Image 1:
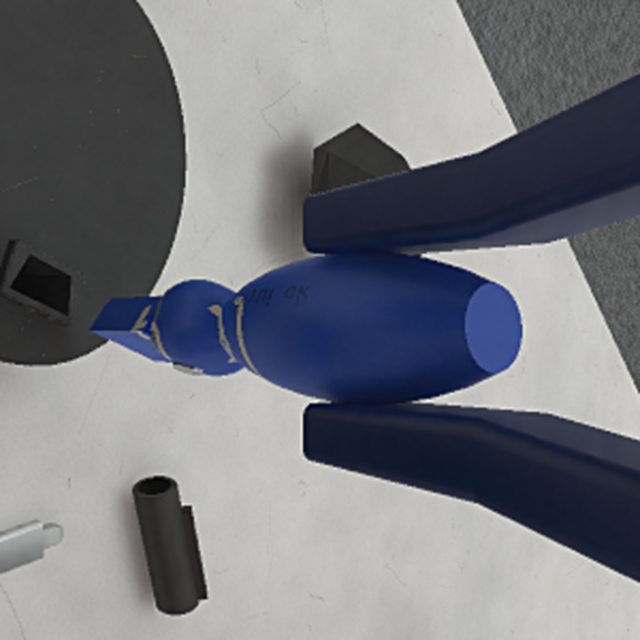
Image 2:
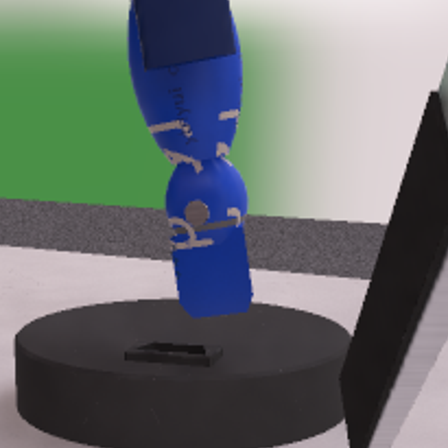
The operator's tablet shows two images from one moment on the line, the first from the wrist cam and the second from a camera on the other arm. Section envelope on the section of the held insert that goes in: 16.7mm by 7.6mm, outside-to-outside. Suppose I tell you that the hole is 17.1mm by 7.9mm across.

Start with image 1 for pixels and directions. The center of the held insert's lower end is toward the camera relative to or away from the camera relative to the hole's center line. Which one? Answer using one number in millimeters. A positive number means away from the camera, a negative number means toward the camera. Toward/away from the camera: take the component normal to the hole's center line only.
+10.8

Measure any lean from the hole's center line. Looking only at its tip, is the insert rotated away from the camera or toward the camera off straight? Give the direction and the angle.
Away from the camera, 9.8°

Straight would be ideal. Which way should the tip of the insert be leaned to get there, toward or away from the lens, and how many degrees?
Toward the lens, 9.8°

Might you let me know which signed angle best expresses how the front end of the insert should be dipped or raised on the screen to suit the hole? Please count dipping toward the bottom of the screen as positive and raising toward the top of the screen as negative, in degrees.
-4.1°

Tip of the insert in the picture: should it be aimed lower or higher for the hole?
higher

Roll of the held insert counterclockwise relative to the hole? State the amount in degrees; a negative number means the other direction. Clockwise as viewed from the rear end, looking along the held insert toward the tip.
-2.2

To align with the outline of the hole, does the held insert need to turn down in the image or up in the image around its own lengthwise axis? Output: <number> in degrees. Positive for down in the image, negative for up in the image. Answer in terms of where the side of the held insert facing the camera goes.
+2.2
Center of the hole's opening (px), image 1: (45, 283)
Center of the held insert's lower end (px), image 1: (117, 328)
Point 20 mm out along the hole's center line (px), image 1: (122, 288)
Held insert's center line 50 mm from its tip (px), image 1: (332, 328)
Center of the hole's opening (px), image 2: (174, 348)
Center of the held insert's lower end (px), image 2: (223, 312)
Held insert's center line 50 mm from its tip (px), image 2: (187, 77)
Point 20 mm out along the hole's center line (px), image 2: (174, 260)
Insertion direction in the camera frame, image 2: [0.02, 0.94, 0.34]
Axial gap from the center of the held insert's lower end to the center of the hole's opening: 9.9 mm
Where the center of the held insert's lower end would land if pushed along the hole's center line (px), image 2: (222, 356)
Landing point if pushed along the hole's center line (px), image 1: (80, 324)
